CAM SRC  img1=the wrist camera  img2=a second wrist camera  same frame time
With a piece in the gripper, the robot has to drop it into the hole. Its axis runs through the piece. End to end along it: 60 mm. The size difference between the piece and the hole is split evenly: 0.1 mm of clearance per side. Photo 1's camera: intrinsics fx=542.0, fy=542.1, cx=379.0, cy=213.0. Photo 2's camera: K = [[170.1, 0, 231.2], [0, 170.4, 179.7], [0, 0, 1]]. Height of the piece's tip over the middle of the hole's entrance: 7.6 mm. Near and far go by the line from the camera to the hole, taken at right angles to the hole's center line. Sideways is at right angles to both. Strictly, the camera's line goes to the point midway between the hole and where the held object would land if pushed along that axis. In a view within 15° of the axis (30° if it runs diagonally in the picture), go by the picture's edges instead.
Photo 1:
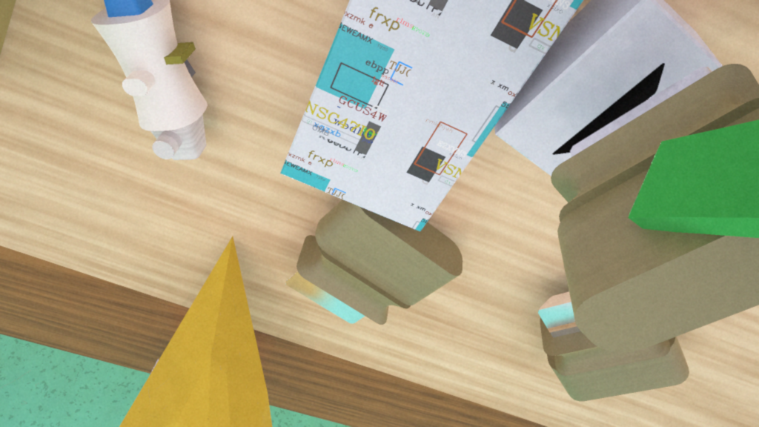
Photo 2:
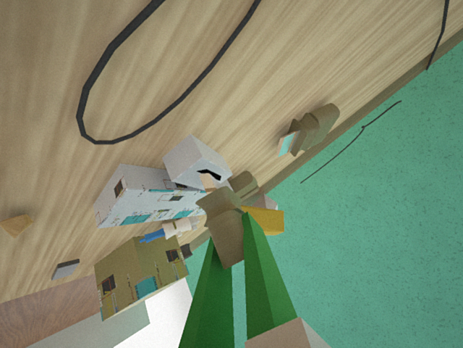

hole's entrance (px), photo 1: (610,117)
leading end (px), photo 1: (638,116)
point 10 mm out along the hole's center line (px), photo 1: (618,137)
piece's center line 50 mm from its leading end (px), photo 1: (703,240)
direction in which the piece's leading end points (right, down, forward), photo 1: [0.13, -0.61, 0.78]
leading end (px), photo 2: (212,180)
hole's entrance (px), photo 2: (212,174)
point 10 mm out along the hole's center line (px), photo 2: (217,184)
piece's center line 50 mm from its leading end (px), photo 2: (239,242)
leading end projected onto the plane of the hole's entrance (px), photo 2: (208,172)
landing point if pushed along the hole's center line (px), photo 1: (631,101)
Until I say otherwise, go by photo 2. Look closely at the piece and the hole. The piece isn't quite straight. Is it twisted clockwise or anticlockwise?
clockwise
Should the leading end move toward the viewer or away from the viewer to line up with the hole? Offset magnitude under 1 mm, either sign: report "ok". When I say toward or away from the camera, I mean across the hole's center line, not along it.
away
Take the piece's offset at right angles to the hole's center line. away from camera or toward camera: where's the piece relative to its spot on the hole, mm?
toward camera, 6.3 mm
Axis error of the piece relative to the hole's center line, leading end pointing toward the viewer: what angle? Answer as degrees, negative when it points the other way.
-1
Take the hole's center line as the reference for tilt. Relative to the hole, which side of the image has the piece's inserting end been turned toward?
Right
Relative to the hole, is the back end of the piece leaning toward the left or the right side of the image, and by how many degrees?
Toward the left side, 3 degrees
